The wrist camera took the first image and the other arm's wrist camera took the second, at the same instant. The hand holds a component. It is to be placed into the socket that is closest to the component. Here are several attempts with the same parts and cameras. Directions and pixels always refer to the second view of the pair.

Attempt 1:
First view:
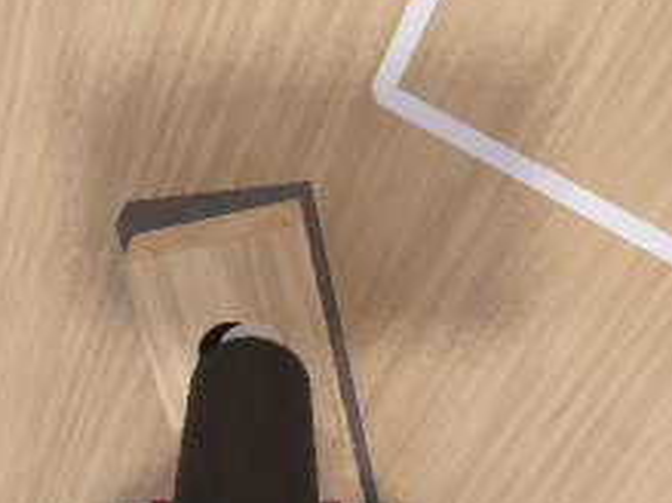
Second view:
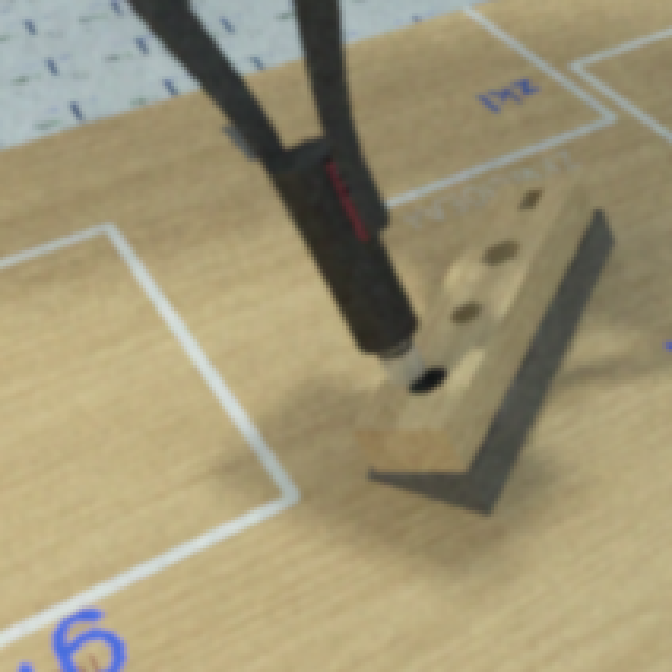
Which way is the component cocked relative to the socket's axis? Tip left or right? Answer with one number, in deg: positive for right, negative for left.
-2
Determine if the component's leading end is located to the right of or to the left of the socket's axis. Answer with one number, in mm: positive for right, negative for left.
-3.9
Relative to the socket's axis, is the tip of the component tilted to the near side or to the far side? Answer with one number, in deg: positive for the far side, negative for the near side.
-1
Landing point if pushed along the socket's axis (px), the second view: [414, 385]

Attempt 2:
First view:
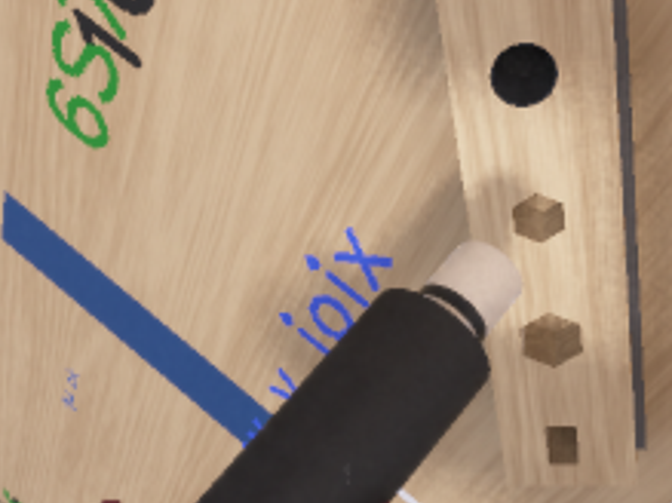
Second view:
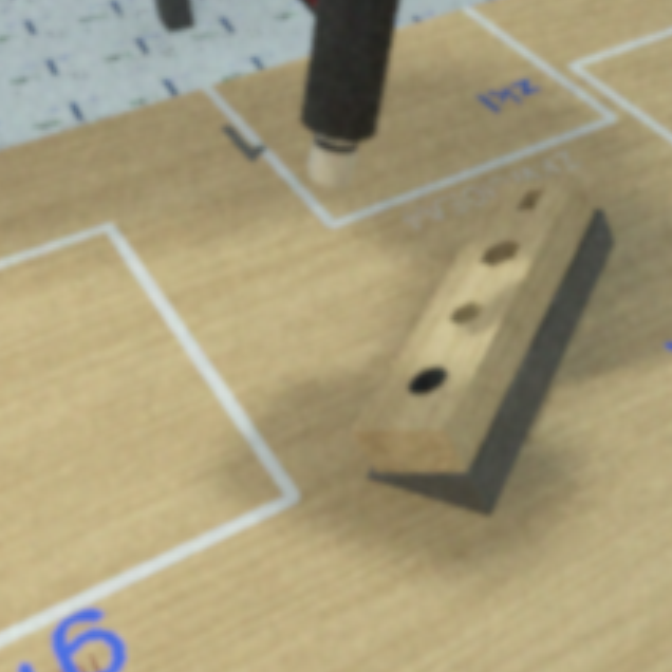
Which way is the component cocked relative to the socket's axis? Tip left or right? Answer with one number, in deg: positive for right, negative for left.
-33
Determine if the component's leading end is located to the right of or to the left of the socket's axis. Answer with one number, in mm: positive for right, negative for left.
2.0
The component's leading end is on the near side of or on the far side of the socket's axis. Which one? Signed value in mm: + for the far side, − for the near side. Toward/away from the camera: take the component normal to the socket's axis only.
0.8
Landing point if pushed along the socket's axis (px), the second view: [433, 375]
